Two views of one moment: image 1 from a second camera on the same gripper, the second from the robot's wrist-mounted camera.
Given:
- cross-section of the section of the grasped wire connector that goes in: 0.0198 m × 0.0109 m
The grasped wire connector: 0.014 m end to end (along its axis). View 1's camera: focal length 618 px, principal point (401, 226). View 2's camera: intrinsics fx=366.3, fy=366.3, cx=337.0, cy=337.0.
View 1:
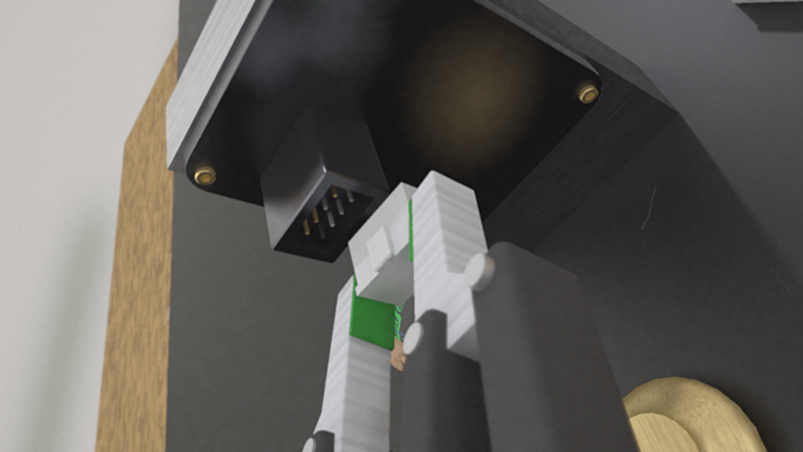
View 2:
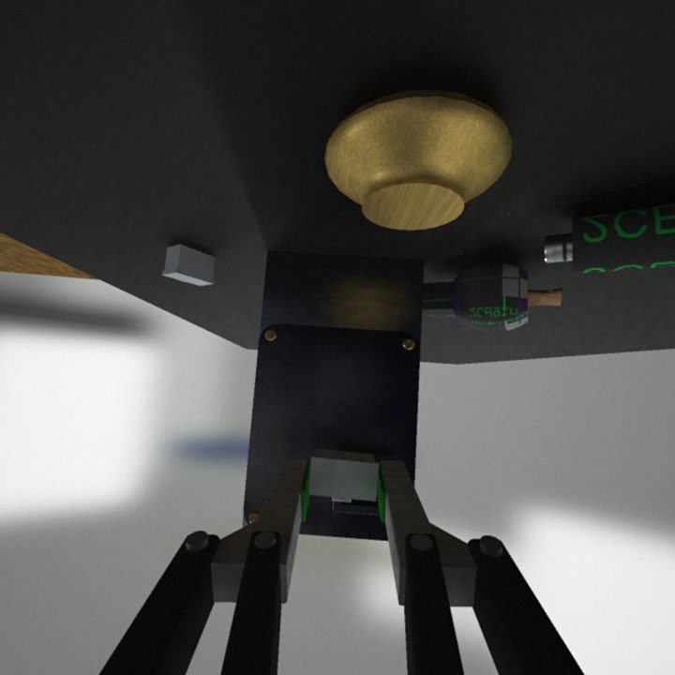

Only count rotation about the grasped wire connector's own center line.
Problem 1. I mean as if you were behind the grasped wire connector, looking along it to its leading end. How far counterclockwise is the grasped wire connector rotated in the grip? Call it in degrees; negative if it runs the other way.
-5.2

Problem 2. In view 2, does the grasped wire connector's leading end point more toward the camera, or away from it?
away
